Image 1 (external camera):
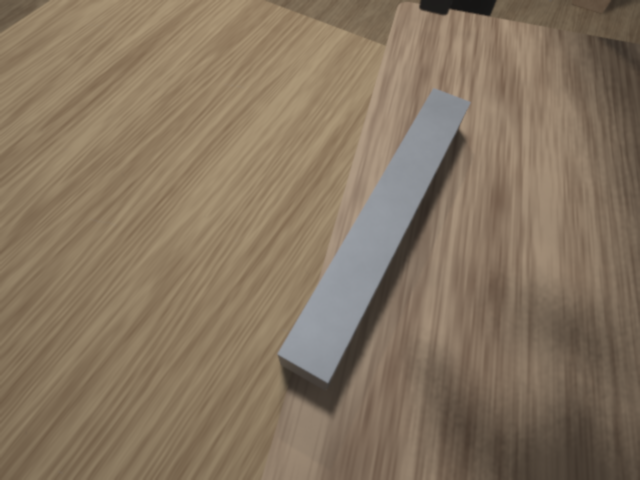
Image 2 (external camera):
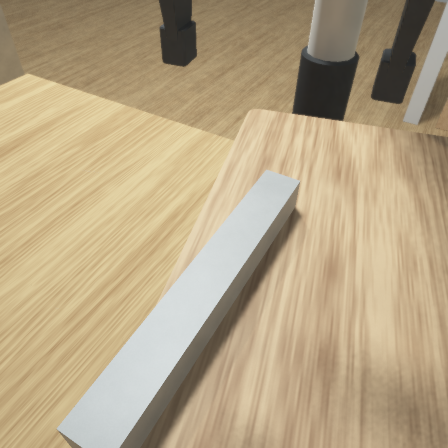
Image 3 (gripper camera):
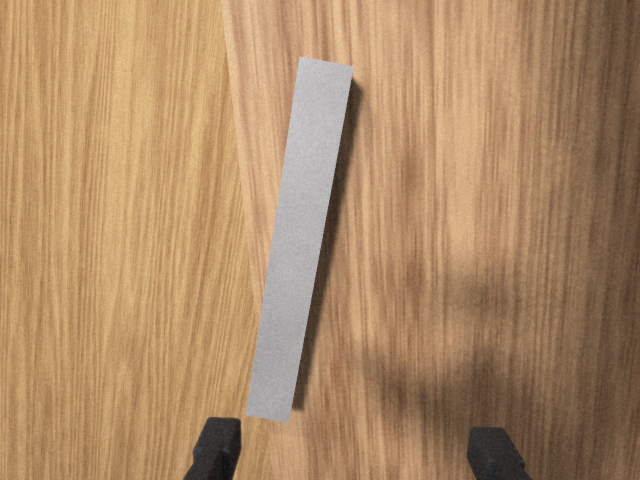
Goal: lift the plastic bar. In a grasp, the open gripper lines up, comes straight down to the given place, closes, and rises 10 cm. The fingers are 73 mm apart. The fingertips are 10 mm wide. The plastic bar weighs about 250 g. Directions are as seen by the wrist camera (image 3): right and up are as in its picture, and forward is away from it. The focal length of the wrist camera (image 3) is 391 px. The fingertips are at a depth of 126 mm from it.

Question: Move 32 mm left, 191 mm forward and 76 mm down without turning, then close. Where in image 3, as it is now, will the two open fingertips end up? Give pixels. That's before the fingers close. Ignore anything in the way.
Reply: [248, 411] and [338, 414]

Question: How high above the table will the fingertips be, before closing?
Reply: 18 mm

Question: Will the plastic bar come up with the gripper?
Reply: No
